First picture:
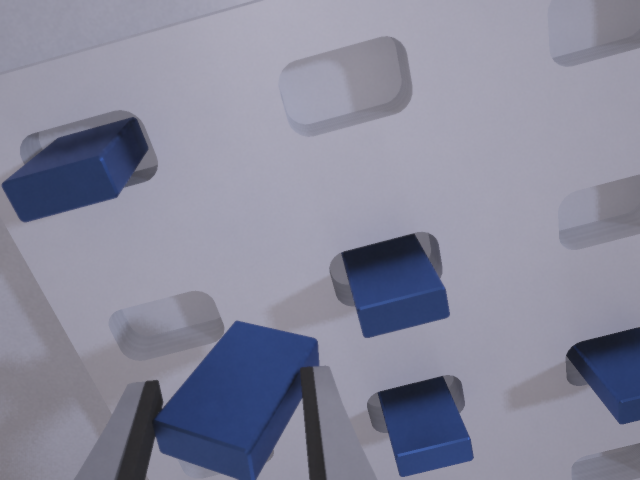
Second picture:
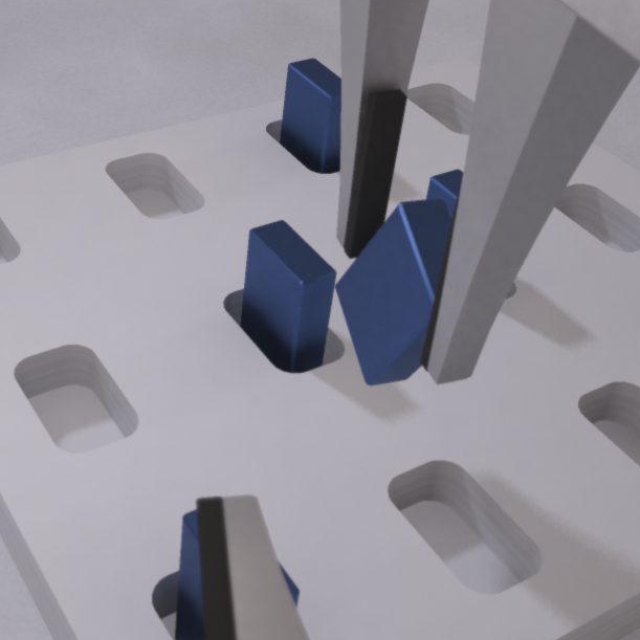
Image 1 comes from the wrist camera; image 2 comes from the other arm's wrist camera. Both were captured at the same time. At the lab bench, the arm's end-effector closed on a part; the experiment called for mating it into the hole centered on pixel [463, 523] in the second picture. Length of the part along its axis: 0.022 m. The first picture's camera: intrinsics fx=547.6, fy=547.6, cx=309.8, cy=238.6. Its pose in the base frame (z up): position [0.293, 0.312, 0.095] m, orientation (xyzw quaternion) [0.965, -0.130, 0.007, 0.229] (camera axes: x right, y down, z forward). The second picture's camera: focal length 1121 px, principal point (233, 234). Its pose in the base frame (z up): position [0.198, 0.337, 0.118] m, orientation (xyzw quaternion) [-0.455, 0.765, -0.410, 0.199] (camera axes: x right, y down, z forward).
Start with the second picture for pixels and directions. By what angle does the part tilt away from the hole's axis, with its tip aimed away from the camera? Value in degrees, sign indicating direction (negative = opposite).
21
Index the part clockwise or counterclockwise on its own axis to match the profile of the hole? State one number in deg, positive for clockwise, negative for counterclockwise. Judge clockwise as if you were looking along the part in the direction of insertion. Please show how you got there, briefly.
Across its tip, its midline runs from (354, 281) to (387, 383)
Matched to the hole, that would run from (344, 283) to (397, 381)
So it's rolled about 11° clockwise
Final answer: -11
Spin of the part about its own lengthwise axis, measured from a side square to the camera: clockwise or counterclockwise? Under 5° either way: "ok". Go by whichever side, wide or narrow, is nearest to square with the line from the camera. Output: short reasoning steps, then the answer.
Across its tip, its midline runs from (354, 281) to (387, 383)
Square to the camera, that would run from (329, 293) to (412, 370)
So it's rolled about 34° clockwise
Final answer: Clockwise
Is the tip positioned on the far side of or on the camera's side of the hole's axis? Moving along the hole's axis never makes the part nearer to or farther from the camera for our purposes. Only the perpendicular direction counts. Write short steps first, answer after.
The second picture: tip at (370, 331), hole at (463, 523)
The first picture: tip at (277, 343), hole at (167, 326)
Let g be the gap along the axis, d the offset away from the second picture's camera, and s the offset to the right in the second picture
s ≈ -16.6 mm
In the second picture it looks 19.2 mm out along the axis: 0.67 g + 0.74 d + 0.06 s = 19.2
In the first picture it looks 17.0 mm across the axis (right is positive): 0.97 d - 0.24 s = 17.0
Solving: g = 15.3 mm, d = 13.4 mm
Final answer: Far side
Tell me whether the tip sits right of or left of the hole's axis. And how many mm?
Left, 16.6 mm
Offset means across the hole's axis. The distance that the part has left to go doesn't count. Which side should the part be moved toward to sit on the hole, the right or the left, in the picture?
right
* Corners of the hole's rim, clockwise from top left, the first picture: (102, 314), (208, 286), (229, 338), (128, 364)
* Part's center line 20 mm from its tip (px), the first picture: (209, 440)
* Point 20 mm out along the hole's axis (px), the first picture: (146, 403)
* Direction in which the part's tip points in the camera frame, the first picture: [0.38, -0.47, 0.79]
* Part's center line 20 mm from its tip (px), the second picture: (434, 262)
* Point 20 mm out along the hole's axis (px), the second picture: (496, 407)
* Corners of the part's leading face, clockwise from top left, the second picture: (332, 284), (375, 278), (409, 380), (365, 387)
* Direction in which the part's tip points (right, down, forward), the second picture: [-0.26, 0.47, 0.85]
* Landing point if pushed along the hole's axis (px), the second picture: (354, 416)
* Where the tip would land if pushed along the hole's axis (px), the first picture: (275, 291)
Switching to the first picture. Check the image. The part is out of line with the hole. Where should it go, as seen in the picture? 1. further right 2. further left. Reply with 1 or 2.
2
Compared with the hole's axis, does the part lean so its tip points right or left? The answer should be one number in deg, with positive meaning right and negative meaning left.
25
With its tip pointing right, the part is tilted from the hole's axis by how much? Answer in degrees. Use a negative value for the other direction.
25
